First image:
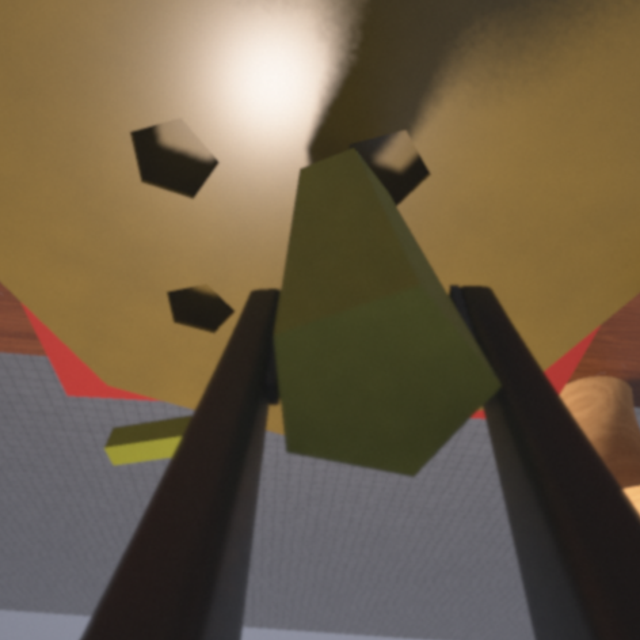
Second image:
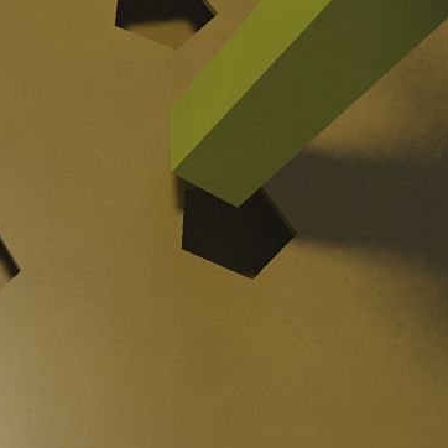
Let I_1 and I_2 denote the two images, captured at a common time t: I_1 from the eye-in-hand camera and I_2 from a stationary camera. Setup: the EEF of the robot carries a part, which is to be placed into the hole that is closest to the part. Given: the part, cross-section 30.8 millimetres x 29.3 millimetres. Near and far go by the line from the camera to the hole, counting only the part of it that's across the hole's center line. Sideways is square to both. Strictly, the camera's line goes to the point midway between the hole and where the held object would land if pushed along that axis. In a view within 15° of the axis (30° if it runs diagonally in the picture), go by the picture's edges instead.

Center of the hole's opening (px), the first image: [384, 171]
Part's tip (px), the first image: [340, 194]
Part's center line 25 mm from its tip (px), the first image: [344, 216]
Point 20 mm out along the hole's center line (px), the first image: [388, 201]
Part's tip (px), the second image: [215, 152]
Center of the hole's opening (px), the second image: [234, 224]
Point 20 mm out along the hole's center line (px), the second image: [257, 182]
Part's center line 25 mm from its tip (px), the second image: [272, 94]
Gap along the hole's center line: 11.4 mm
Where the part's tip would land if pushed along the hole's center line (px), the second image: [204, 176]
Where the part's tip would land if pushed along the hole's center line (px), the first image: [340, 178]
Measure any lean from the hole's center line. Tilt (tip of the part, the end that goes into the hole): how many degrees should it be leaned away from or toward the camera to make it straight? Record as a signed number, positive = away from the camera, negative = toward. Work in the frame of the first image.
-15.6°
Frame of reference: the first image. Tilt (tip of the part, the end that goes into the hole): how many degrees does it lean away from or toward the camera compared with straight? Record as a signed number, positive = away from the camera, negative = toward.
15.6°
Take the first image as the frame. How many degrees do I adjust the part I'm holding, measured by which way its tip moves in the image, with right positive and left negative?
4.7°
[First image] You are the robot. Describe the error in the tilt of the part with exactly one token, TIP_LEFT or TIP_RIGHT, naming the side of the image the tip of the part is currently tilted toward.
TIP_LEFT
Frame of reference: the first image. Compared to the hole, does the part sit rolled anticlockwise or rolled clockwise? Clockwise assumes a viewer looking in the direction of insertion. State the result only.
Anticlockwise
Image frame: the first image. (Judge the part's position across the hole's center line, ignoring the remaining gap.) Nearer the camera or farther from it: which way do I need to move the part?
Nearer the camera.
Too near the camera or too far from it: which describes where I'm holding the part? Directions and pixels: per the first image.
Too far from it.
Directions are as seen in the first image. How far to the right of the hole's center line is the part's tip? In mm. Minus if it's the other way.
-15.7
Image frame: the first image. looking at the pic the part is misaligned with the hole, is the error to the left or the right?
to the left
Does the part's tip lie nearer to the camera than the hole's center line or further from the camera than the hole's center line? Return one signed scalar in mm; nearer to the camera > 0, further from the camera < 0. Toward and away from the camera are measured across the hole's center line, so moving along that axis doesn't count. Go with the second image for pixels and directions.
-9.8
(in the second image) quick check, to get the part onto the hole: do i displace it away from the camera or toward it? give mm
toward the camera, 9.8 mm
